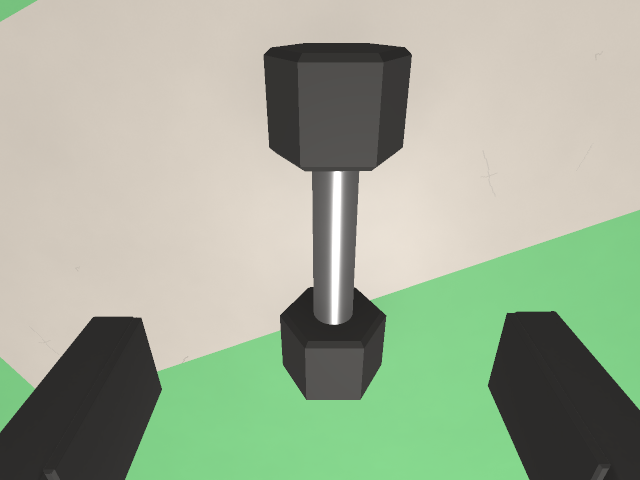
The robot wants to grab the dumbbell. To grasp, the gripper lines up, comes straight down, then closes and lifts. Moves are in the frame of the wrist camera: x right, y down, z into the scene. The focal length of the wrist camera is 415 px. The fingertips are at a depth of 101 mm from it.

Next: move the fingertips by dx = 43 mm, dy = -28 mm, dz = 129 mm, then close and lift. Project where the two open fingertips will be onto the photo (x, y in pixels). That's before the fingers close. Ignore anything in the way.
[323, 240] and [474, 238]

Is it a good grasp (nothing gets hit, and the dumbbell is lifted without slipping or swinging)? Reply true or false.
false

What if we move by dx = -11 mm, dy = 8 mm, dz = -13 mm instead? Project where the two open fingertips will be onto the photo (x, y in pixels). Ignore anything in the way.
[77, 409] and [469, 405]

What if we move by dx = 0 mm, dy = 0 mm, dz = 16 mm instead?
[174, 339] and [471, 335]

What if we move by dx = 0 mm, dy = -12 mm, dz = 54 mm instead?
[211, 282] and [434, 279]

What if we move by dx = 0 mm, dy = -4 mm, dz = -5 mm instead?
[144, 344] and [504, 340]
